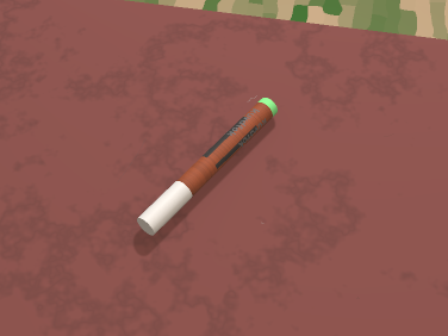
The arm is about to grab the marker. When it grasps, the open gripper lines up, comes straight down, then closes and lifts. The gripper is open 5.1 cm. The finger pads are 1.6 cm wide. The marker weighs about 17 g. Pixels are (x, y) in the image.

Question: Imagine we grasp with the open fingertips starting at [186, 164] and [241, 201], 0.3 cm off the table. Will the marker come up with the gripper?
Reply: Yes
